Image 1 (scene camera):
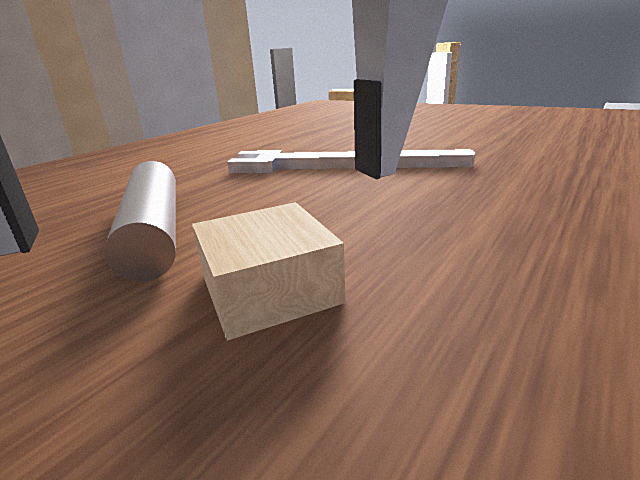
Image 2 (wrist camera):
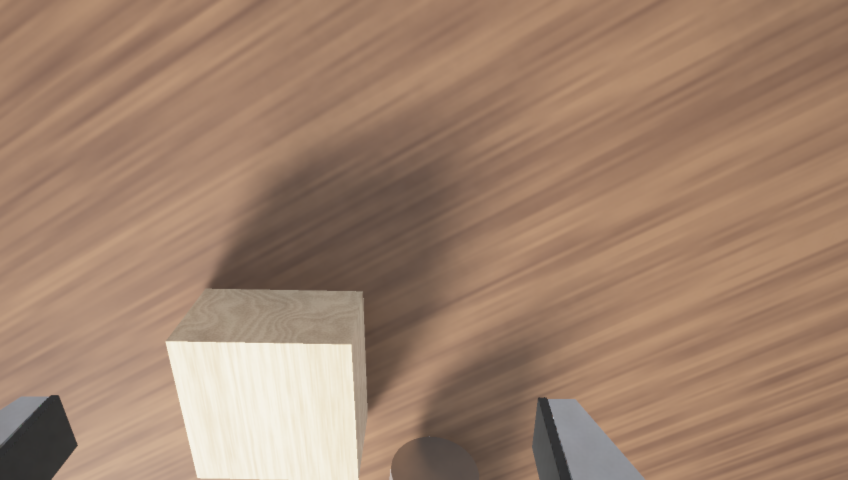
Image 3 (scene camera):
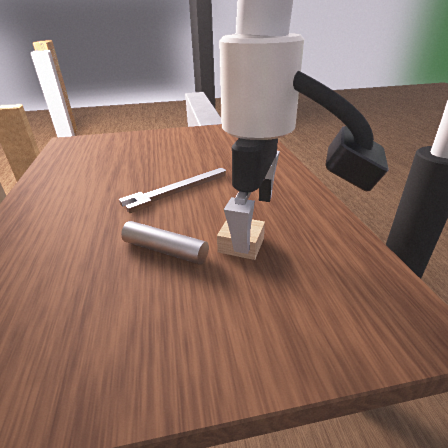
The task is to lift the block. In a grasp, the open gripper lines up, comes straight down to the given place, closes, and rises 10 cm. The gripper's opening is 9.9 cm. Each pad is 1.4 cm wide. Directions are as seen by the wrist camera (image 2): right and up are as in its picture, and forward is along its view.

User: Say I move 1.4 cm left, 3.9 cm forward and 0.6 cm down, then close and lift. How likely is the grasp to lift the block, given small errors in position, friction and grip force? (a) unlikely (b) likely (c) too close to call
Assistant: b
